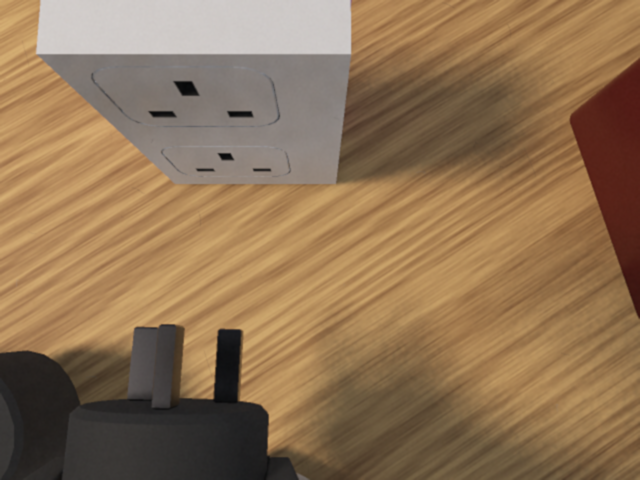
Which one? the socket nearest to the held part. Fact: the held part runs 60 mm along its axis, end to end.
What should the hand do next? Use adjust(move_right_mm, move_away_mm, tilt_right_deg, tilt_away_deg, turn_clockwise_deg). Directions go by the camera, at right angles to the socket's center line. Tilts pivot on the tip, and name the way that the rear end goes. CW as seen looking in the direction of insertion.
adjust(1.2, -0.3, 2, 3, 0)
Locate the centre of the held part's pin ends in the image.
(180, 326)
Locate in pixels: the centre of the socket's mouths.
(193, 100)
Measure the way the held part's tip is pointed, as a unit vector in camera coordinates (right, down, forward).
[0.02, -0.98, 0.21]
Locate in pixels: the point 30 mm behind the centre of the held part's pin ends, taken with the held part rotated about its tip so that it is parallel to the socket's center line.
(175, 452)
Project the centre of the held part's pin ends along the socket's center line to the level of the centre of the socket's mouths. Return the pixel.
(189, 100)
